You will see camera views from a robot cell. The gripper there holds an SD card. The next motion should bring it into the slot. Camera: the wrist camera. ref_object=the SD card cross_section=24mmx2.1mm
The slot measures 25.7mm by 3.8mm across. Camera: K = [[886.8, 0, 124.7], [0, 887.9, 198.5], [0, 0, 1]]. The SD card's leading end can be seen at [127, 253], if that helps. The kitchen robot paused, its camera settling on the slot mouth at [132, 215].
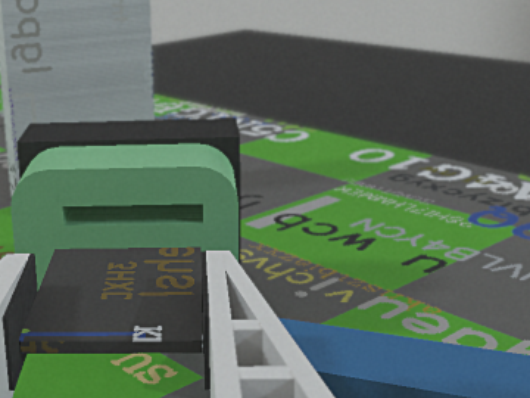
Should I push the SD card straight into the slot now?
Yes. It's lined up and straight, so push it straight in.
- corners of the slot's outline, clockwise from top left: [62, 206], [203, 203], [203, 223], [63, 226]
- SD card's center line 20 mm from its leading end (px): [117, 306]
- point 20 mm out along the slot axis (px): [125, 257]
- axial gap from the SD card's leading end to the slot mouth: 17.9 mm
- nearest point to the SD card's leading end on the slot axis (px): [126, 252]
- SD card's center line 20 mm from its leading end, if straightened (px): [118, 306]
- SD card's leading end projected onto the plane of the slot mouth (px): [134, 216]
